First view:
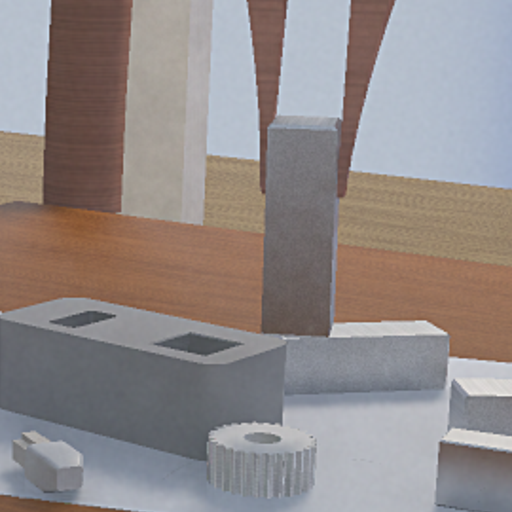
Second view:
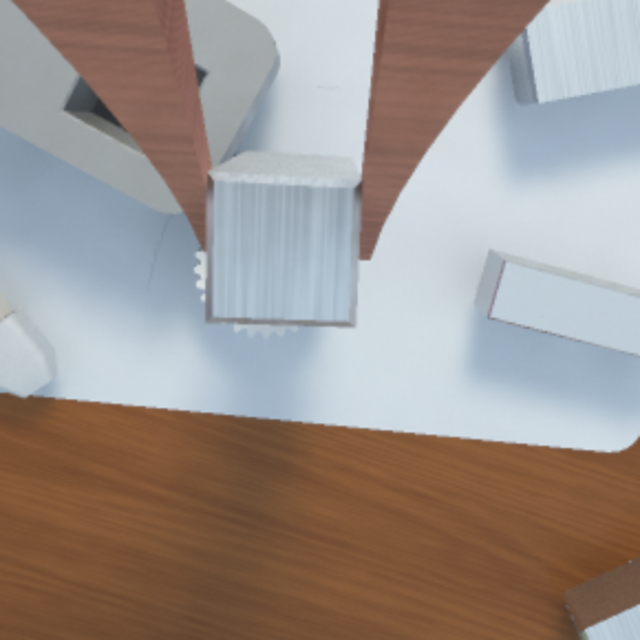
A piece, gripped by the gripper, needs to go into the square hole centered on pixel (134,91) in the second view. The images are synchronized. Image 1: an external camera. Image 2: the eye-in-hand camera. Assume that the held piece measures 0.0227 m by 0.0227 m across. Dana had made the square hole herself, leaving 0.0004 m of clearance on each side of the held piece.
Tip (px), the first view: [297, 330]
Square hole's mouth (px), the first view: [196, 343]
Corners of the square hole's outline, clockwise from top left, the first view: [150, 343], [188, 332], [242, 343], [205, 355]
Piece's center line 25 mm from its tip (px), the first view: [300, 258]
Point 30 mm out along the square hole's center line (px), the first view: [200, 260]
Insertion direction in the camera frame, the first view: [-0.03, 0.98, 0.22]
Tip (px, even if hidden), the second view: [298, 205]
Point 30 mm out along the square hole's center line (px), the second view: [106, 86]
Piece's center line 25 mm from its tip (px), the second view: [294, 217]
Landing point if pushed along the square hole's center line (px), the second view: [298, 200]
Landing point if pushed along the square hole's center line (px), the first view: [295, 367]

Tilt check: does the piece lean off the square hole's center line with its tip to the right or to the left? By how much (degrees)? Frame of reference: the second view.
1 deg right

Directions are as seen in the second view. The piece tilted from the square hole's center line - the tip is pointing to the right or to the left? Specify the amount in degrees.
1 deg right

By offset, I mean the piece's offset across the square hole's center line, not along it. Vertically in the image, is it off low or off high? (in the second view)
Low

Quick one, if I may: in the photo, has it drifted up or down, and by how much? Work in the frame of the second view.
Down, 24.9 mm

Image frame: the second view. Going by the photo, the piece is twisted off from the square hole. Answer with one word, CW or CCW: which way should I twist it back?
CW

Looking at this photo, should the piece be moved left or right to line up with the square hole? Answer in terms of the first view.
It should be moved left.

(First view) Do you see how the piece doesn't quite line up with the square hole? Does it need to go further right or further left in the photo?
It needs to go further left.
